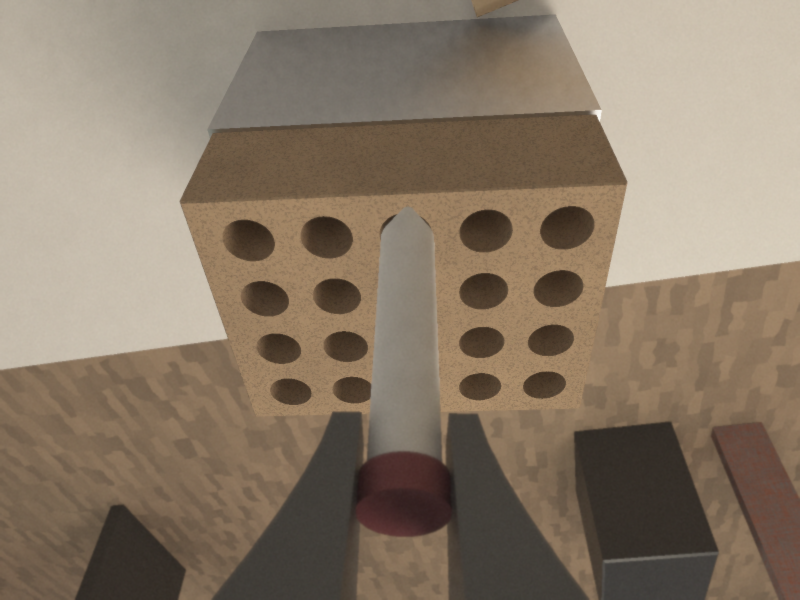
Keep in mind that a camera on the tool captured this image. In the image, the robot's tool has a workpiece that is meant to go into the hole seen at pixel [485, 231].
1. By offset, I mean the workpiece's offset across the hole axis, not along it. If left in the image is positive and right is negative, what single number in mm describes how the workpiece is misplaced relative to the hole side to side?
+22.8 mm
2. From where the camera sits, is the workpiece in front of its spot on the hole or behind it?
in front
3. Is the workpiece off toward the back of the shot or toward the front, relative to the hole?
Toward the front
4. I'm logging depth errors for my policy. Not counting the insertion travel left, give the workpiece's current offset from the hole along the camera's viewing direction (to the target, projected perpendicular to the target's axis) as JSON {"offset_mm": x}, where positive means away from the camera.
{"offset_mm": -15.4}
